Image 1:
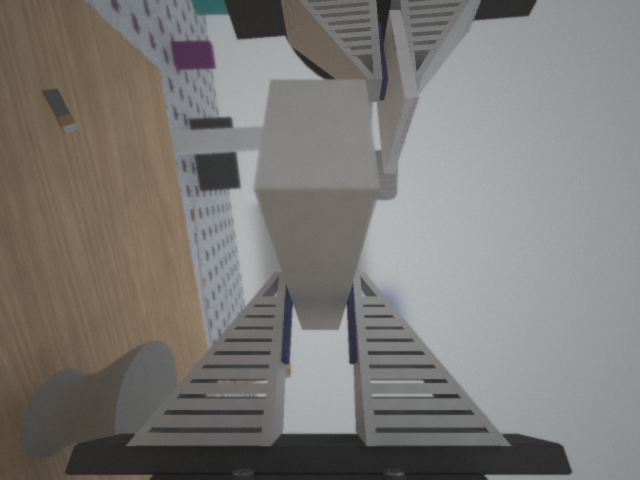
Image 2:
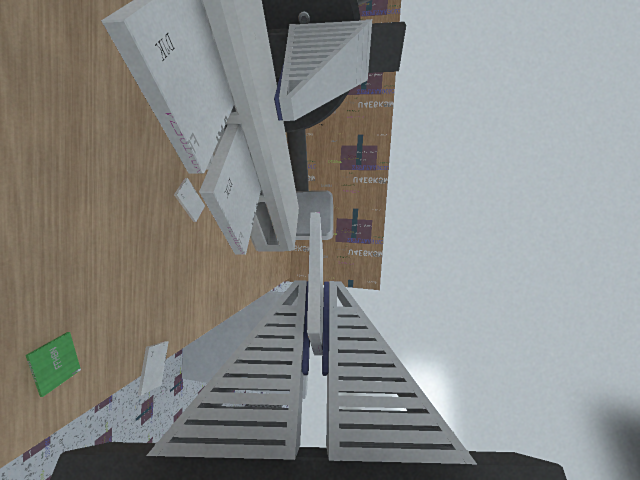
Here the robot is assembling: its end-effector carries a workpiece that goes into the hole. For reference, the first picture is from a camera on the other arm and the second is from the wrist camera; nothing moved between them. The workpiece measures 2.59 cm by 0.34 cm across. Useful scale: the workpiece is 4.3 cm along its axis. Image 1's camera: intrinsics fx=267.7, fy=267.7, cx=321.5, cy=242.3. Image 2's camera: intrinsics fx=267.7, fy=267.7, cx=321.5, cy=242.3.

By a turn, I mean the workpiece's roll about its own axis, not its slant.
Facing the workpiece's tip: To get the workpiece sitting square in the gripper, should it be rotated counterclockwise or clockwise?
Counterclockwise
